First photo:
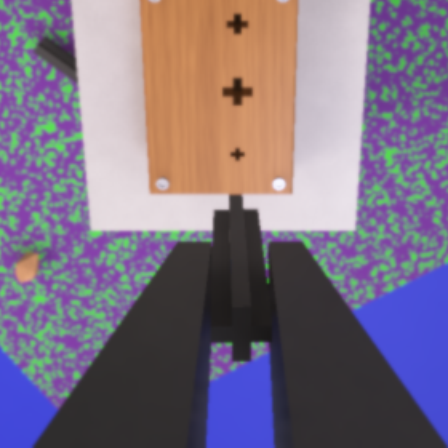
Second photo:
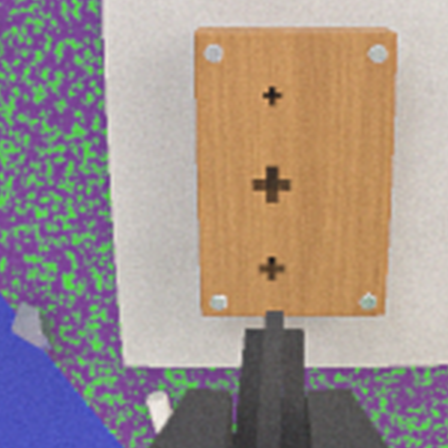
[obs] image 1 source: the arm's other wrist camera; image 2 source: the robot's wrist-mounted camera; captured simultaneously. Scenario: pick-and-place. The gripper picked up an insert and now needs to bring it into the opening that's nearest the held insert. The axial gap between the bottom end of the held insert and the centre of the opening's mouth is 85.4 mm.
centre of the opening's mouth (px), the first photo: (237, 91)
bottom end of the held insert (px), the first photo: (235, 215)
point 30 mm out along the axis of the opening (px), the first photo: (237, 125)
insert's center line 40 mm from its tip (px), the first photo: (241, 328)
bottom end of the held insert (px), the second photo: (274, 335)
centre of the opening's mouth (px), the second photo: (272, 185)
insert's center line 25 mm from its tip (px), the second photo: (270, 425)
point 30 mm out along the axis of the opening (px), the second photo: (272, 220)
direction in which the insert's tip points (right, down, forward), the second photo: [0.03, -0.35, 0.93]
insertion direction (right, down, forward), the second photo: [0.00, -0.27, 0.96]
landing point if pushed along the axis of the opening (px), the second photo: (272, 193)
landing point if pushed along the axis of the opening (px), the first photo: (237, 85)

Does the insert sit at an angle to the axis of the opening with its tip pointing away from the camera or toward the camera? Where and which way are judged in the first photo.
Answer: away

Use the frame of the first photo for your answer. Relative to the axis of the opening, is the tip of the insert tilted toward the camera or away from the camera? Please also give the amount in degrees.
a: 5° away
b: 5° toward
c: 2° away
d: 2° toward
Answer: a

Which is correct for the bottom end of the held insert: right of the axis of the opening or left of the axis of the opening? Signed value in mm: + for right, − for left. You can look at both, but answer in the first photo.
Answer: 0

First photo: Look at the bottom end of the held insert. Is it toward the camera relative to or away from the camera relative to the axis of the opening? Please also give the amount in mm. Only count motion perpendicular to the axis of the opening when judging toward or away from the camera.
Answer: toward, 2 mm

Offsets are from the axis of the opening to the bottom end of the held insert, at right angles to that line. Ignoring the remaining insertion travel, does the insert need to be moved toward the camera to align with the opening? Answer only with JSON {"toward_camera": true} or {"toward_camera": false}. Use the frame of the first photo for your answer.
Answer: {"toward_camera": false}

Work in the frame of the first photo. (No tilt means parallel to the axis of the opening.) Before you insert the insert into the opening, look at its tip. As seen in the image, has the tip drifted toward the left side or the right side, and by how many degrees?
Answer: The left side, 2 degrees

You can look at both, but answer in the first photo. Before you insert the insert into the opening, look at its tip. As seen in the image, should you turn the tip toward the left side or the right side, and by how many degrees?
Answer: The right side, 2 degrees

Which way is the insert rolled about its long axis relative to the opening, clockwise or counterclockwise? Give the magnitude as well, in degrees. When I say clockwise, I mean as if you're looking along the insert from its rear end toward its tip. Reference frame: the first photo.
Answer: 0°

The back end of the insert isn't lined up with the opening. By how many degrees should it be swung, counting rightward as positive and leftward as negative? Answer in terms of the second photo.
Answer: +2°

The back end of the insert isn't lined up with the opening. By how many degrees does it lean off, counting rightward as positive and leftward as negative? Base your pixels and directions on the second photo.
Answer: -2°
